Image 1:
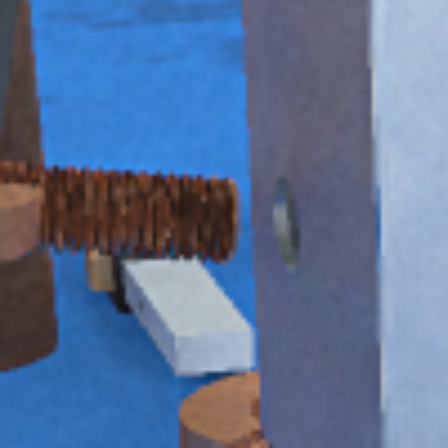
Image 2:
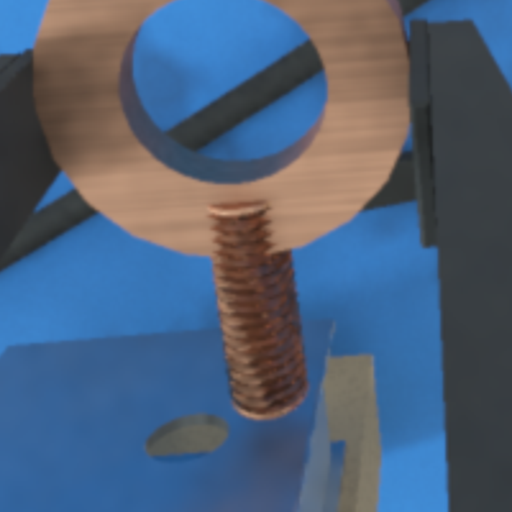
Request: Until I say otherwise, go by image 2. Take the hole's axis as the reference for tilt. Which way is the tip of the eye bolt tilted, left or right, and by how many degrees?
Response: Right, 2 degrees

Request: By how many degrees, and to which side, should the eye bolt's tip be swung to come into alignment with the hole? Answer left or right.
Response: 2 degrees, left

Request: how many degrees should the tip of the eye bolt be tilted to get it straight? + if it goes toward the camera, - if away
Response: +9°

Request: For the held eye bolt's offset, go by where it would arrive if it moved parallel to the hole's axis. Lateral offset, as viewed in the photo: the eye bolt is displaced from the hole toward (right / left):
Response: Right

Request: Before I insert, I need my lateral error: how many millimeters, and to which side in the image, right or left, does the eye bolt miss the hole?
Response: 11 mm, right
